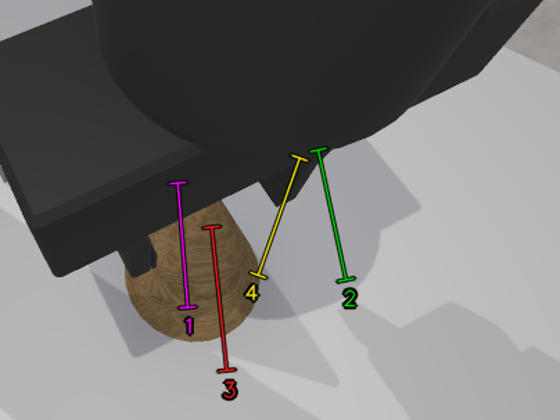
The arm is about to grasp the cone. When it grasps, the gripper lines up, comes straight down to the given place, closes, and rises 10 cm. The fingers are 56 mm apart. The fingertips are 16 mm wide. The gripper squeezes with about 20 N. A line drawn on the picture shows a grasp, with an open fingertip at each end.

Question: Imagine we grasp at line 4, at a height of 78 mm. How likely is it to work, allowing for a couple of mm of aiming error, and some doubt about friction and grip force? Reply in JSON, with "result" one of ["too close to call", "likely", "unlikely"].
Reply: {"result": "unlikely"}
